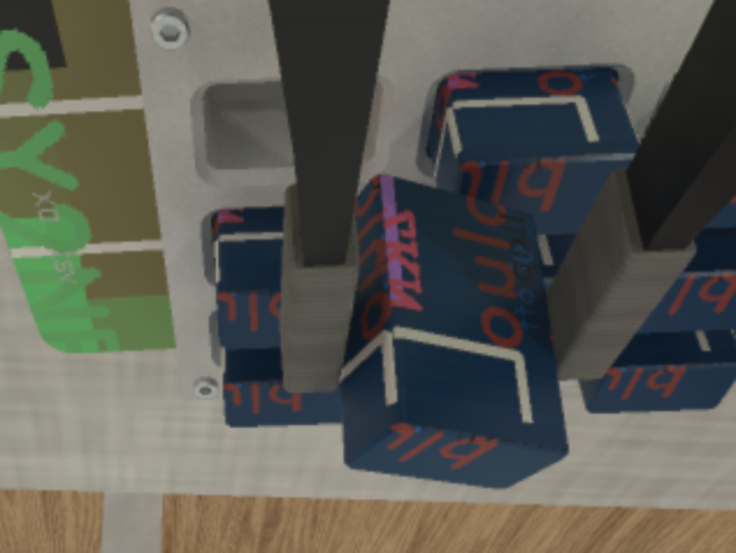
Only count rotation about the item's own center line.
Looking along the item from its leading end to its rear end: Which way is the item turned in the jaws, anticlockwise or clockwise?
Anticlockwise
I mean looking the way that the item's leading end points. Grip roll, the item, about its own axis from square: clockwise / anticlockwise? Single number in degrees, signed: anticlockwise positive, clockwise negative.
-23
